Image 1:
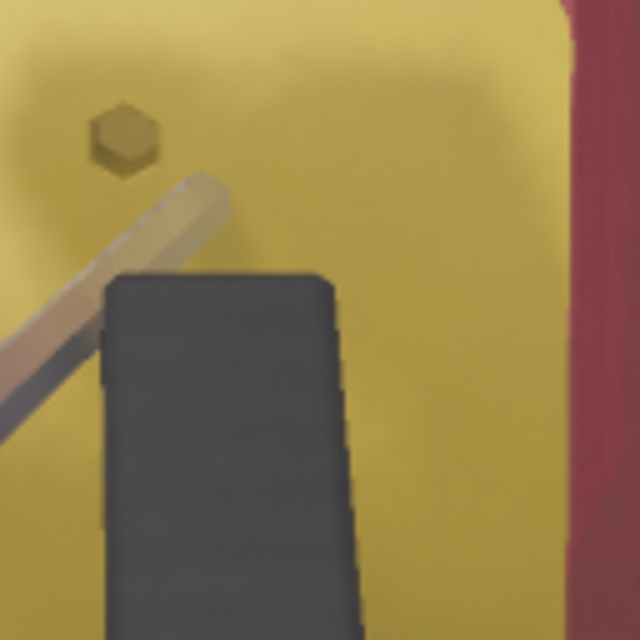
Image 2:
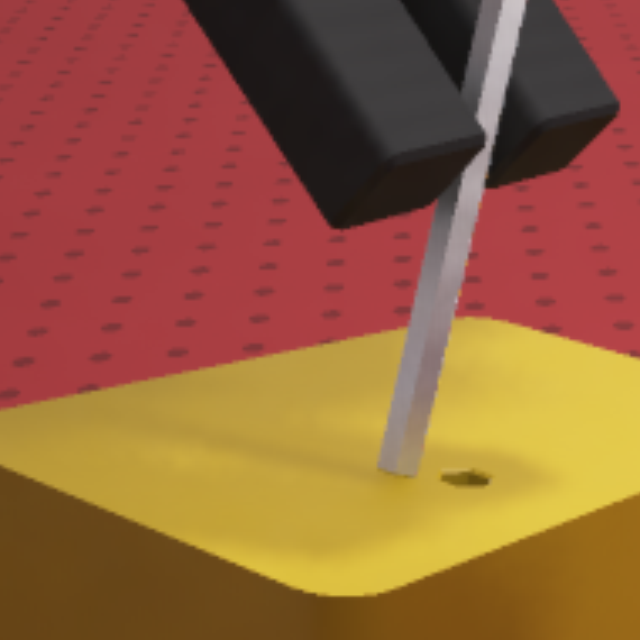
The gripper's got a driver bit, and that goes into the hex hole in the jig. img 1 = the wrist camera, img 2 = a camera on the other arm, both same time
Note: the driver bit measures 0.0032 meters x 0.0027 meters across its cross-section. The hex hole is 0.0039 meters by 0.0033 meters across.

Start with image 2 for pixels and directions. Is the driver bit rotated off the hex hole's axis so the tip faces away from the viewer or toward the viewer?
toward
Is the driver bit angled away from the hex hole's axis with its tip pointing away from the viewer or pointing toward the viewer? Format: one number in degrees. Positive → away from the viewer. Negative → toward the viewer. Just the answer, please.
-11.9
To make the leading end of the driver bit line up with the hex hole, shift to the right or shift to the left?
right
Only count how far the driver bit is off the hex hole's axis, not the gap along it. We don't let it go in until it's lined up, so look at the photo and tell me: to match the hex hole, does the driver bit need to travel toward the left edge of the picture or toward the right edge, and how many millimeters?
Toward the right edge, 5 mm
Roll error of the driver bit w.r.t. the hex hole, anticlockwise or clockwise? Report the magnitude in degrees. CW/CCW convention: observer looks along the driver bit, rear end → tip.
5.2° anticlockwise
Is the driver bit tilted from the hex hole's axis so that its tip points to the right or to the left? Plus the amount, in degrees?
9.6° left
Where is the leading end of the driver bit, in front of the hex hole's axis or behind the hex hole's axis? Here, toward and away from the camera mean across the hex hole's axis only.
in front
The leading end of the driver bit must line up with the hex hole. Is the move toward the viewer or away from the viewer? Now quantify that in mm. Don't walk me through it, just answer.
2 mm away
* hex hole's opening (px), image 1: [124, 144]
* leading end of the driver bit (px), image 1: [205, 199]
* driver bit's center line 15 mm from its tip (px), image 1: [106, 293]
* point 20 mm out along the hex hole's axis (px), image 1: [90, 273]
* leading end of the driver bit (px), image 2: [396, 473]
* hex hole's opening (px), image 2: [464, 477]
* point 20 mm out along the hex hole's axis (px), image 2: [484, 187]
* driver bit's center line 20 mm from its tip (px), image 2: [463, 183]
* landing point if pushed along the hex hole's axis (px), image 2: [396, 480]
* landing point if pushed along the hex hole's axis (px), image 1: [206, 197]
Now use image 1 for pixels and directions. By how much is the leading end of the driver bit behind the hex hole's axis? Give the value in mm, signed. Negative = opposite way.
2
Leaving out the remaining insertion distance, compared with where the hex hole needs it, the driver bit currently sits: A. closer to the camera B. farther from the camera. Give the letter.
B
